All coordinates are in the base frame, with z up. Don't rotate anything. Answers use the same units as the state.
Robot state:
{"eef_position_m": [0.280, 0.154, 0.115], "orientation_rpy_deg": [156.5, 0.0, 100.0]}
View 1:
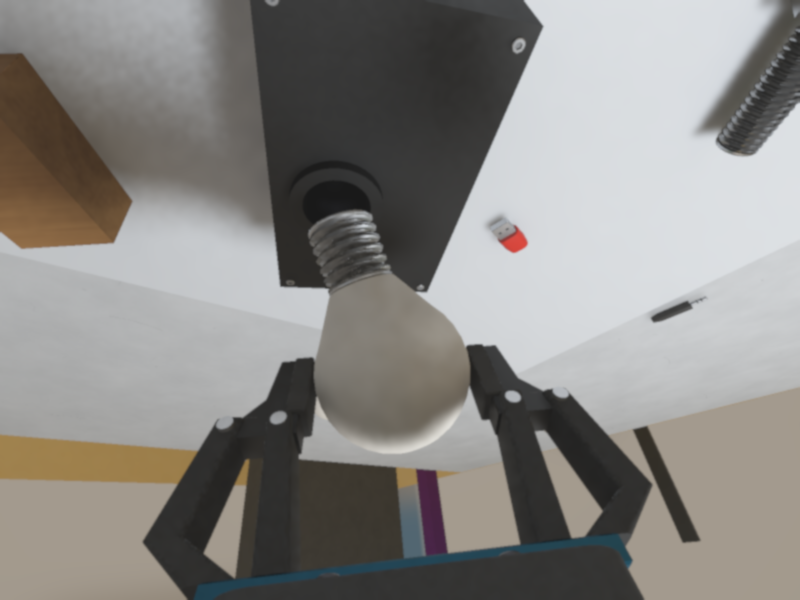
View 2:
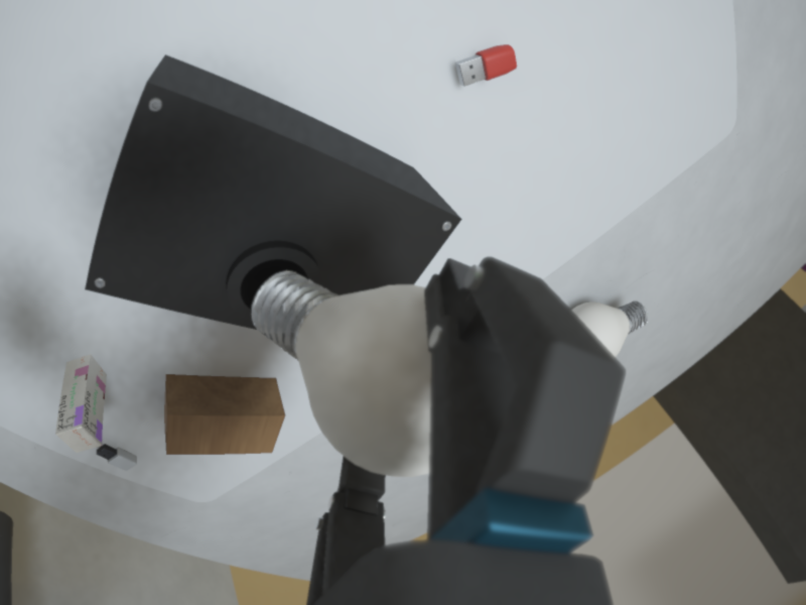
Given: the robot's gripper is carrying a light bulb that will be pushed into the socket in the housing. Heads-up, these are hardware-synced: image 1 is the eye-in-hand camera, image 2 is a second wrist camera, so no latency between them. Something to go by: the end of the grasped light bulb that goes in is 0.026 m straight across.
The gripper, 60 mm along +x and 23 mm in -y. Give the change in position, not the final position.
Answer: [0.060, -0.023, 0.000]
